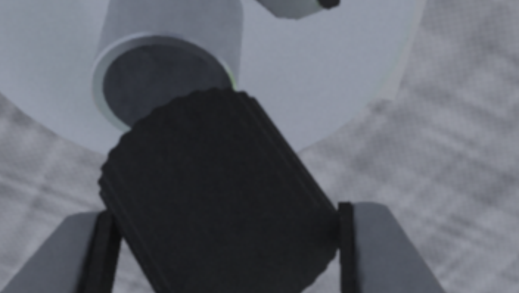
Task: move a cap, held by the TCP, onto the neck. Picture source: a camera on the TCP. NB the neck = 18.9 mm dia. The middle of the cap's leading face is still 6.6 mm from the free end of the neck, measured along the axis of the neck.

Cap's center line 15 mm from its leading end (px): (241, 243)
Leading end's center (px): (183, 155)
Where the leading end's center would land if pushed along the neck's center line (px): (188, 121)
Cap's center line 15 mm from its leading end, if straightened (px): (171, 243)
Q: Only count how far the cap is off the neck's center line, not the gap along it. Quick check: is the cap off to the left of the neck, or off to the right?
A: It's off to the right.
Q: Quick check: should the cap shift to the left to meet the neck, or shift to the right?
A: It should shift to the left.
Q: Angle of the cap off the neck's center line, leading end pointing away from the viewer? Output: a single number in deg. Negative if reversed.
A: -5
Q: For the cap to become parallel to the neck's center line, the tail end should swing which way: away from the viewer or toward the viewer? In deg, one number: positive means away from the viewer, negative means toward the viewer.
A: -5
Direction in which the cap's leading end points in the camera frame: [-0.52, -0.71, 0.47]
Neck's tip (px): (163, 93)
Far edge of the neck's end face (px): (156, 146)
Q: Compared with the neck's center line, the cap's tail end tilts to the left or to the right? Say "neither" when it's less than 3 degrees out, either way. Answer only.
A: Right
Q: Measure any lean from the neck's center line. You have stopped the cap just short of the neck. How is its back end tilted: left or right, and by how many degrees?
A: Right, 33°
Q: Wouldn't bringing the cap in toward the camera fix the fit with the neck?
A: Yes
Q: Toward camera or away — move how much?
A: 4.1 mm toward the camera.
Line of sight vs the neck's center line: 40 degrees
